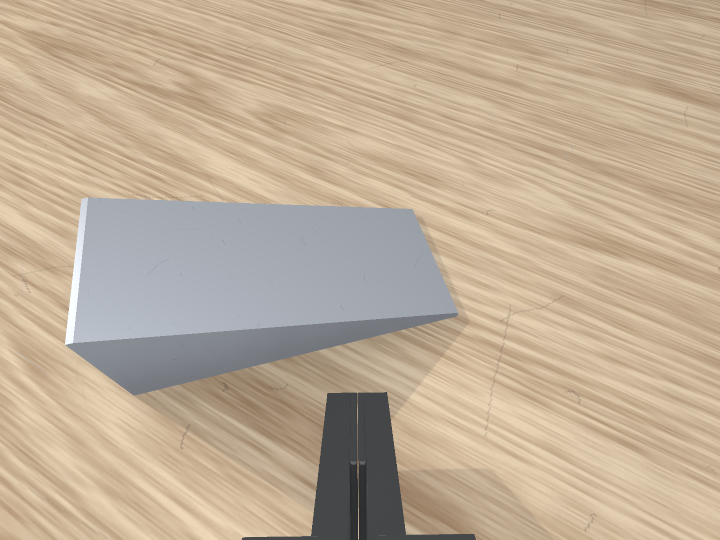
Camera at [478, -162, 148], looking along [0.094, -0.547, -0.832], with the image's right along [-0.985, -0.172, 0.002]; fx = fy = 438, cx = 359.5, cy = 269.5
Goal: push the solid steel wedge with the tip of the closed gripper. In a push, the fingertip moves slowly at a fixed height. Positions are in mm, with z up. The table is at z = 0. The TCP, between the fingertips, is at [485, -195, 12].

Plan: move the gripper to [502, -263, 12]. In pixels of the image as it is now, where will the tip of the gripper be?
[344, 240]

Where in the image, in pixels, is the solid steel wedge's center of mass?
[239, 282]

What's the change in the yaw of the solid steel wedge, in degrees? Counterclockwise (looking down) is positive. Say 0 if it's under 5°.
37
